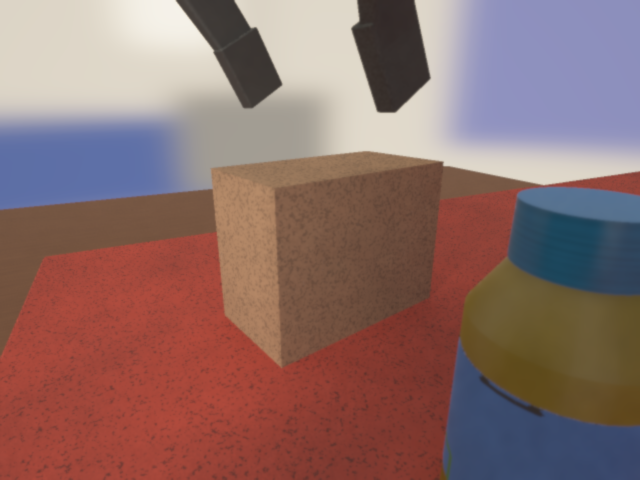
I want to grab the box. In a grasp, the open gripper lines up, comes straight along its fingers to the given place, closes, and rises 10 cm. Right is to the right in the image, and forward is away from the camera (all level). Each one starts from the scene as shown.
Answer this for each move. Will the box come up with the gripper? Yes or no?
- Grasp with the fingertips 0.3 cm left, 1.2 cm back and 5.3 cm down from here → Yes
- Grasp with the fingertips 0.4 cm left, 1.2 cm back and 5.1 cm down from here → Yes
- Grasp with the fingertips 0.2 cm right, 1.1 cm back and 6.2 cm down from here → Yes
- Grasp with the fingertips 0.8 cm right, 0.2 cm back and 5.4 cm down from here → Yes
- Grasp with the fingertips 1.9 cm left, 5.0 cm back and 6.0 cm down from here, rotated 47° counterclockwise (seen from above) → No
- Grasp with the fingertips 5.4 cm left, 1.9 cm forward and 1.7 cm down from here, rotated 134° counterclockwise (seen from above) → No
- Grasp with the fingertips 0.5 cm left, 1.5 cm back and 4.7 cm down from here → Yes
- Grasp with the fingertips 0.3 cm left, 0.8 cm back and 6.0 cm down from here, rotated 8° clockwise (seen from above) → Yes
